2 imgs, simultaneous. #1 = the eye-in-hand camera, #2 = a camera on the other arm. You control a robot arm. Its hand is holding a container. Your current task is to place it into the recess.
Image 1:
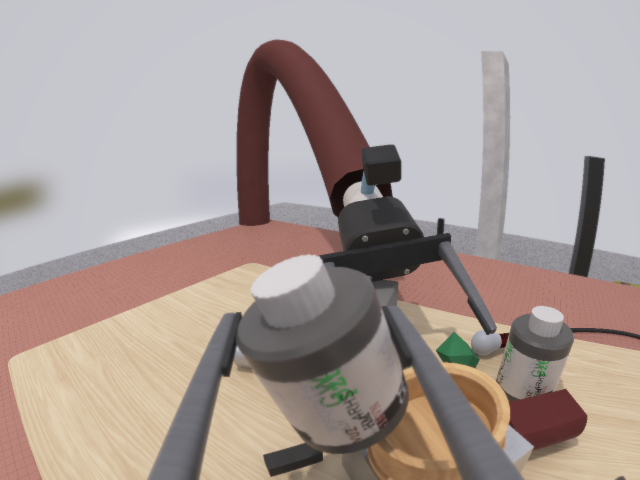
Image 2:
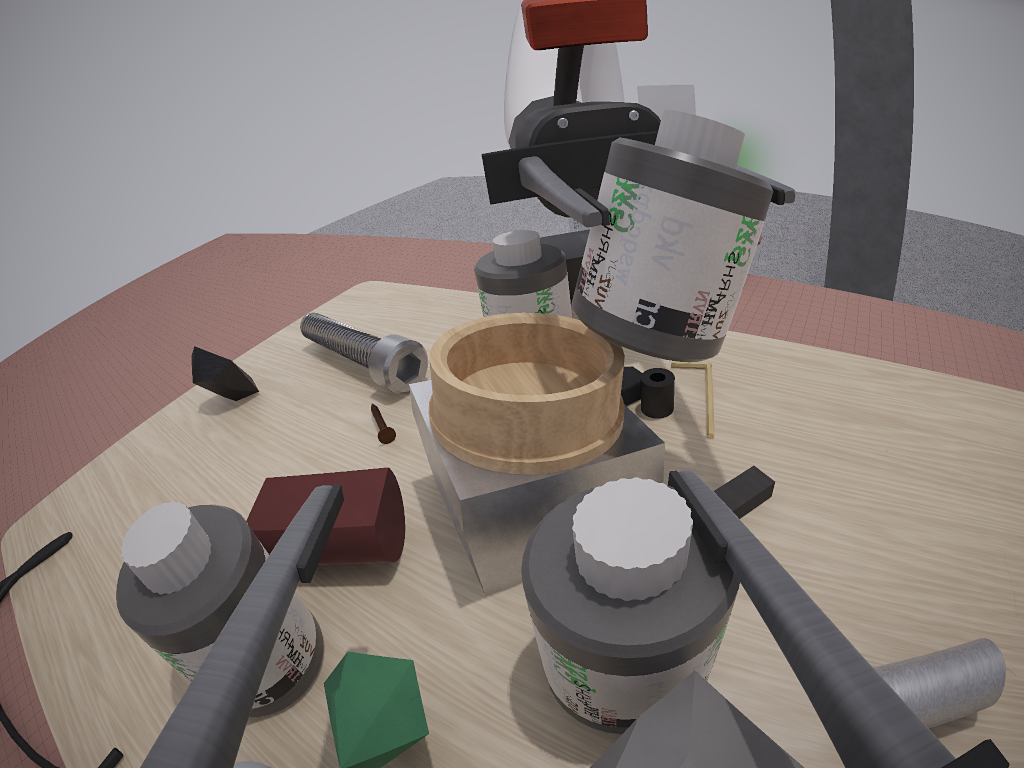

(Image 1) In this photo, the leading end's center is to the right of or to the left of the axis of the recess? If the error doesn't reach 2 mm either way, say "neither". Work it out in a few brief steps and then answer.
Leading end at (351, 406), recess at (439, 409)
Gap along the axis ≈ 8.9 mm
Pushed straight in, it lands at (353, 418)
Its miss has a component of 86.8 px to the left
Scale that way ≈ 2.24 px/mm
Offset = 86.8 / 2.24 = 38.7 mm
Final answer: Left

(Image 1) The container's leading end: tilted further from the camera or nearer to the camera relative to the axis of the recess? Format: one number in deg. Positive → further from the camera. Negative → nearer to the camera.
+4

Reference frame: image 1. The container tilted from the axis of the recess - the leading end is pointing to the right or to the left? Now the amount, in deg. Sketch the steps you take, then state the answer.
Leading end at (351, 406)
50 mm back along its center line: (307, 320)
If it were straight, that would be at (335, 311)
The difference has a component of 27.4 px to the left
At about 2.79 px/mm, that's 27.4 / 2.79 = 9.8 mm
Its back end leans asin(9.8 / 50) = 11° that way, so its leading end points to the right
Final answer: Right, 11°
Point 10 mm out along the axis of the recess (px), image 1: (440, 394)
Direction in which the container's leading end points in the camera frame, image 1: [0.36, 0.87, 0.34]
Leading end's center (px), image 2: (645, 328)
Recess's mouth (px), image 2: (527, 349)
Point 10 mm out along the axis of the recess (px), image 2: (527, 322)
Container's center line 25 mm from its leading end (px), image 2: (667, 256)
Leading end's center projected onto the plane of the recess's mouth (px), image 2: (642, 352)
